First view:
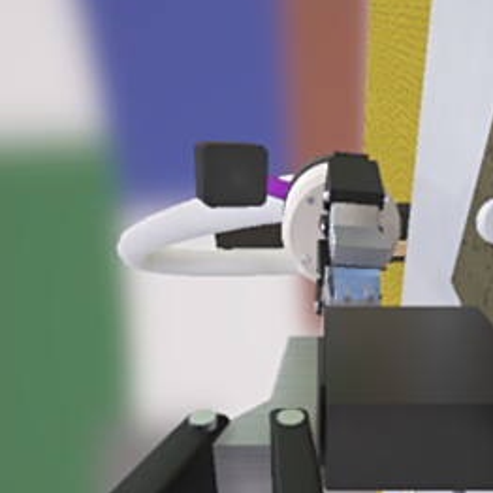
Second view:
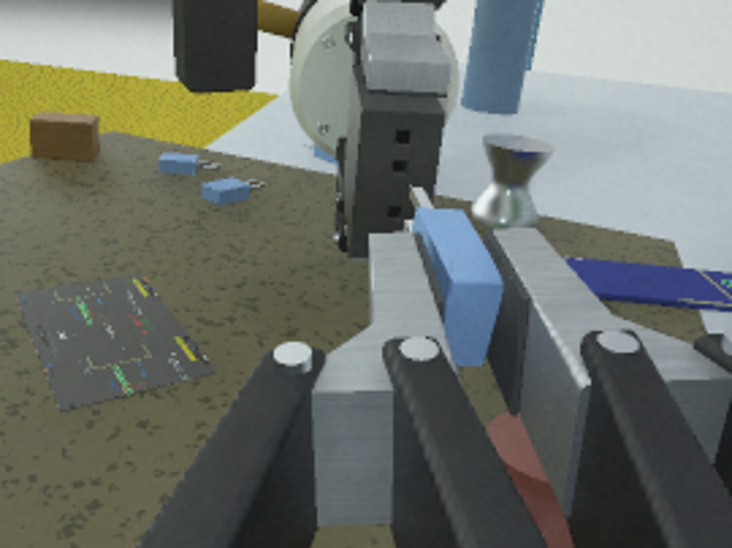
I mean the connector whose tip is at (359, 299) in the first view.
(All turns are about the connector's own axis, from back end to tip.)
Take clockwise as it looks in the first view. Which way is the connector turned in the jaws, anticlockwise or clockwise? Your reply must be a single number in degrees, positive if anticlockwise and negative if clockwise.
8
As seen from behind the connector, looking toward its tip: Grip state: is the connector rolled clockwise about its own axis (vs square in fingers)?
Yes
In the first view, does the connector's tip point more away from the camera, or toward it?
Toward
